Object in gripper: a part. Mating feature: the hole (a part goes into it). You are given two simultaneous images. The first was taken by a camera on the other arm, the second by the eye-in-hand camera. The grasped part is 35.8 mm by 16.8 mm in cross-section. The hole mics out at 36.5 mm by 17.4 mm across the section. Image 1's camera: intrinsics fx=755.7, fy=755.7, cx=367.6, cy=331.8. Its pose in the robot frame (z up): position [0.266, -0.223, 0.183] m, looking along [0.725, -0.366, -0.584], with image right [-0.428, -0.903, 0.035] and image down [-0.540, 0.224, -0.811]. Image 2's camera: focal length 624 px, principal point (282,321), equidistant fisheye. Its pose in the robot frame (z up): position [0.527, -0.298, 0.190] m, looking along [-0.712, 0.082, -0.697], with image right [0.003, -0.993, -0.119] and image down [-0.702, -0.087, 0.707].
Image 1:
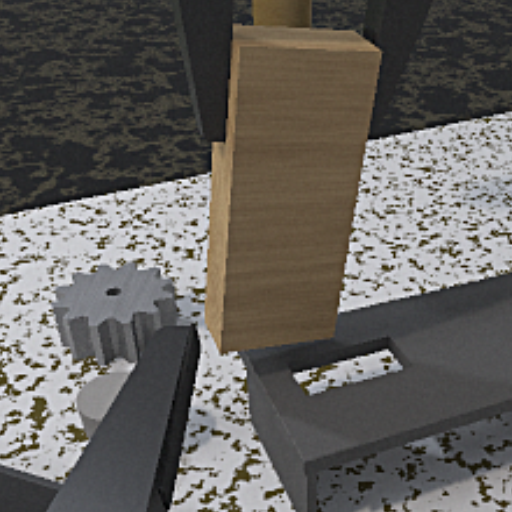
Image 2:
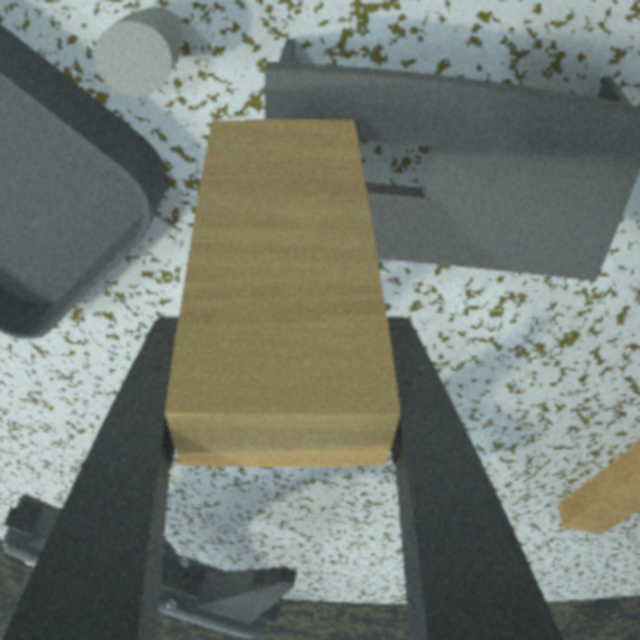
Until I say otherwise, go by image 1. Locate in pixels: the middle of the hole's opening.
(349,364)
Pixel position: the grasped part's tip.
(269,329)
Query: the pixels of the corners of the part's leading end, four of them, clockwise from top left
(204,320), (313,307), (333,337), (220,353)
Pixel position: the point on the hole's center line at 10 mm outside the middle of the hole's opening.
(350,338)
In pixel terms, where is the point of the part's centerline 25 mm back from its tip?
(277,258)
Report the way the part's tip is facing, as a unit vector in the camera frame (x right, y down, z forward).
[-0.16, 0.81, 0.57]
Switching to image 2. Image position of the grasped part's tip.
(282,147)
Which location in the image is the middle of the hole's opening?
(365,166)
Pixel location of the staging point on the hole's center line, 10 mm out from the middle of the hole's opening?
(364,185)
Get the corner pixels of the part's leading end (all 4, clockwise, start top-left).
(211,120), (353,120), (349,174), (215,174)
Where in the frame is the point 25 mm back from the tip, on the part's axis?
(282,205)
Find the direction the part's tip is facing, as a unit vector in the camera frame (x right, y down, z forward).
[0.00, -0.75, 0.67]
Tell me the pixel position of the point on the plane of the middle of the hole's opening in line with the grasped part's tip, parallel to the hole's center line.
(288,126)
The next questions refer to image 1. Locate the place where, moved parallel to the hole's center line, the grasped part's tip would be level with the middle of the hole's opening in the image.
(270,360)
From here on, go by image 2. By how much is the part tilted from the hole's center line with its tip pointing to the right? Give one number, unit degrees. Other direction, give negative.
-7
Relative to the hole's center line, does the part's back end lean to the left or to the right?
right
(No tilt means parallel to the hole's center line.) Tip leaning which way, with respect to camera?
Toward the camera.
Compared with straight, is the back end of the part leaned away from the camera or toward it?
Away from the camera
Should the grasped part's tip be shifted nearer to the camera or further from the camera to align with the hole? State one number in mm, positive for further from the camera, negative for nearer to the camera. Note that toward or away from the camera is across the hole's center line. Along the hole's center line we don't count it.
10
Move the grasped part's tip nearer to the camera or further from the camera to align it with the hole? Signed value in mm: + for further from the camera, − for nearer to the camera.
10
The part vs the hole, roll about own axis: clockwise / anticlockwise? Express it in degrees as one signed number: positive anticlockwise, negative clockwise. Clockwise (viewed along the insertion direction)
0
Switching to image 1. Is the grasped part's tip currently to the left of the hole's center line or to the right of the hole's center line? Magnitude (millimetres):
25 mm left
